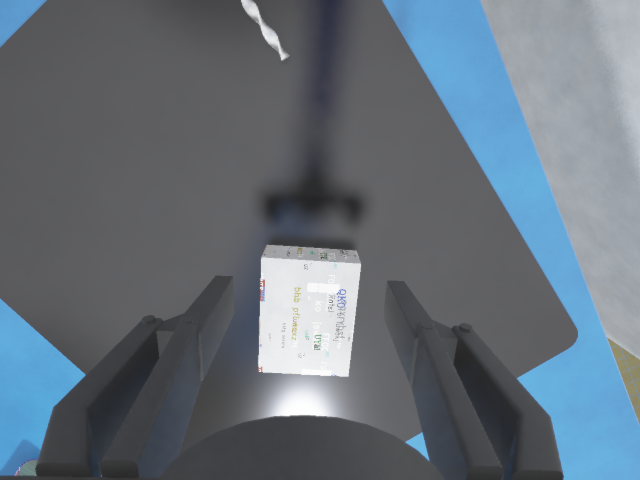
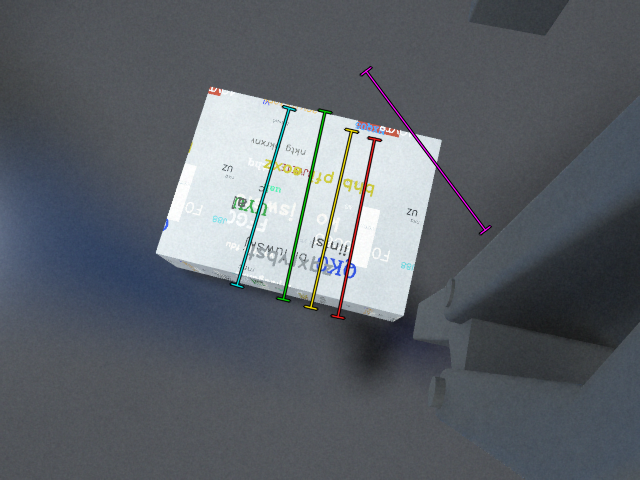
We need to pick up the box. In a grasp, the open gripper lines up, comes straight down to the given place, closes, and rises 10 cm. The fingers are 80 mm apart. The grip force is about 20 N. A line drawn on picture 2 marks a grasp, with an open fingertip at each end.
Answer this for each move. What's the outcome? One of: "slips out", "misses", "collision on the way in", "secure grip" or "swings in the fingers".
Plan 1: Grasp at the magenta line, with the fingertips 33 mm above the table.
misses
